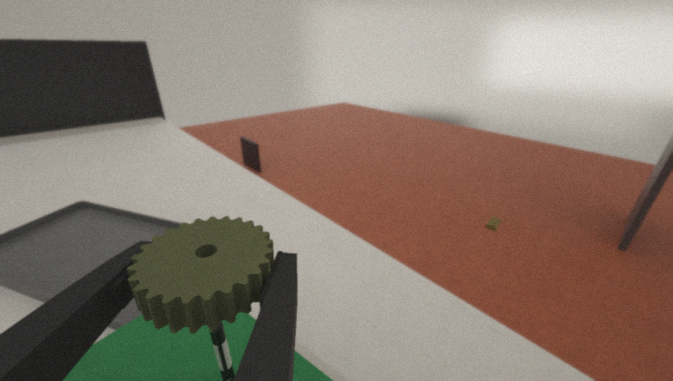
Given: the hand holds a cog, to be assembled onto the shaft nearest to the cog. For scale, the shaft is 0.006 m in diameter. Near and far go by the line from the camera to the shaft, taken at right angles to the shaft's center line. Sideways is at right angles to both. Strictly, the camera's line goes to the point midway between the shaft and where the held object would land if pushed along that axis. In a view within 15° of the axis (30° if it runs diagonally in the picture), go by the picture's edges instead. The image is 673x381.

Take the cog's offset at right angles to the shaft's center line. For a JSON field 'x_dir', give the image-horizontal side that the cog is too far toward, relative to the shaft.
right

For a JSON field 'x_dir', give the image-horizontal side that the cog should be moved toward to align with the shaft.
left

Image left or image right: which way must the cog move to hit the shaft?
Image left

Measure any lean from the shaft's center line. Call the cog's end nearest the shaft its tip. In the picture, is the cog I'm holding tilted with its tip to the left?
Yes
